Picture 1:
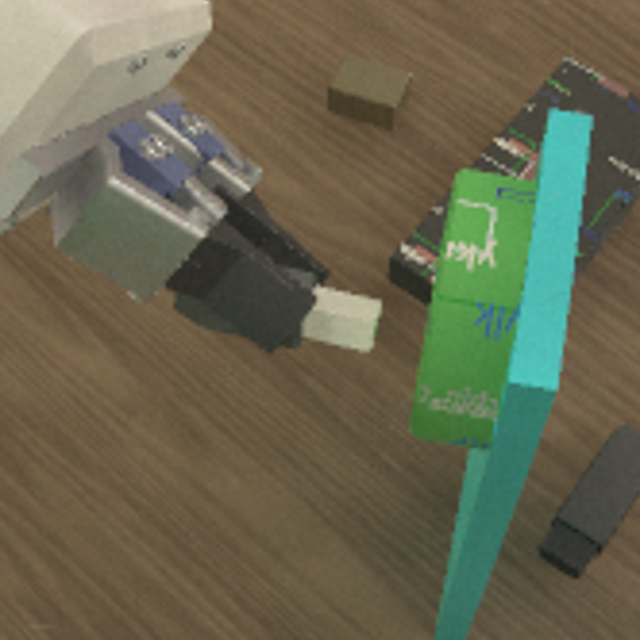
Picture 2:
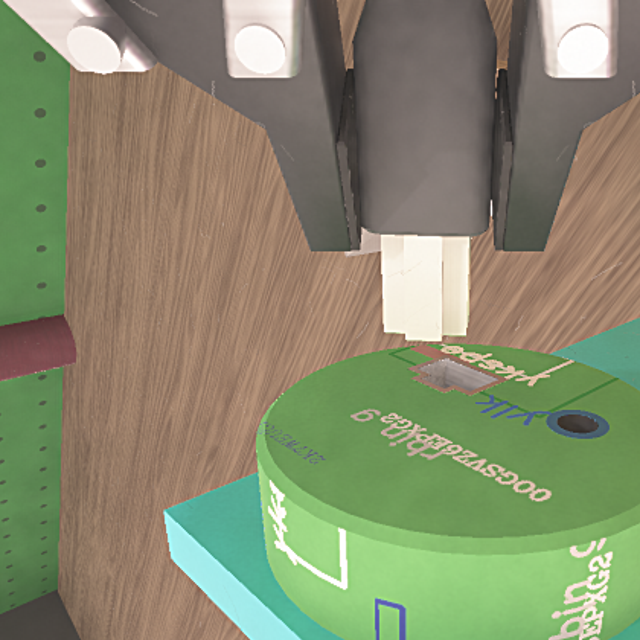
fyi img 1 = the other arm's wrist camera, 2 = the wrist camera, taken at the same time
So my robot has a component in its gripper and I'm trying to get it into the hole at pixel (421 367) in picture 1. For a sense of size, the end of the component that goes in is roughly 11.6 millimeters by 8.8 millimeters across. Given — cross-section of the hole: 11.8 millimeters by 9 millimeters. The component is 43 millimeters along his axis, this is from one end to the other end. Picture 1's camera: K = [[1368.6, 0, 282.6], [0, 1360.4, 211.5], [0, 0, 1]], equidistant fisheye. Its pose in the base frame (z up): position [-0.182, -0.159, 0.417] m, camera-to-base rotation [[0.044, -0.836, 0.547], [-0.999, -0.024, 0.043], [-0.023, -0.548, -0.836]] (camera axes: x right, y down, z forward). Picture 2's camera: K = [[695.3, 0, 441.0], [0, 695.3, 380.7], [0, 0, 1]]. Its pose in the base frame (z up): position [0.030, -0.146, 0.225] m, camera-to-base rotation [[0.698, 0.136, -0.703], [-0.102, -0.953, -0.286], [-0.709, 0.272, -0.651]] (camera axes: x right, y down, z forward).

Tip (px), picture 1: (376, 328)
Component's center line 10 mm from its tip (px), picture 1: (330, 317)
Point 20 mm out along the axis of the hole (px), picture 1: (332, 350)
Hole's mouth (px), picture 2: (457, 374)
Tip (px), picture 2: (427, 326)
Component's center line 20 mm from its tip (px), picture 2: (427, 184)
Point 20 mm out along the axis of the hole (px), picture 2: (461, 251)
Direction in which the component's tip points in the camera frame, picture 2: [-0.01, 0.89, 0.46]
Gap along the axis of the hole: 11.0 mm
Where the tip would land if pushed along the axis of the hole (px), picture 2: (426, 395)
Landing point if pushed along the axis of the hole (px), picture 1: (426, 337)

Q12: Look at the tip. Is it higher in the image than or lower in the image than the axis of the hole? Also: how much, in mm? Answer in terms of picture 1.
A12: 6.5 mm higher

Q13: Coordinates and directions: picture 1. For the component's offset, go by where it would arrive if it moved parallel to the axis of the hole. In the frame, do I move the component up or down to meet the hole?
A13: down

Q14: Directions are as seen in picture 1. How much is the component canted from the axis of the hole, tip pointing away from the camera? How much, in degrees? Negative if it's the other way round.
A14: 2

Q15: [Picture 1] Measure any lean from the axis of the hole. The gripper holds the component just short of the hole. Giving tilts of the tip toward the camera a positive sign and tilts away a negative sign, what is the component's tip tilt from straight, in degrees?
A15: -2°

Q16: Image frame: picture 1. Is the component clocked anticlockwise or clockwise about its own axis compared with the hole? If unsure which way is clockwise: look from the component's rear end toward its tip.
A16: Anticlockwise

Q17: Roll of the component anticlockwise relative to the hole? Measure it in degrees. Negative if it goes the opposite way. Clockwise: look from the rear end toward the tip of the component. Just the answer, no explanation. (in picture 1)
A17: 40

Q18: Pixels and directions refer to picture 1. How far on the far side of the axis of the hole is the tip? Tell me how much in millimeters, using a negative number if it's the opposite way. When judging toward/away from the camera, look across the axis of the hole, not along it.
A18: -7.1

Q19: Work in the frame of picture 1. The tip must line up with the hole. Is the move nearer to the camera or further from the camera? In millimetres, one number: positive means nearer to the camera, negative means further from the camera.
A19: -7.1
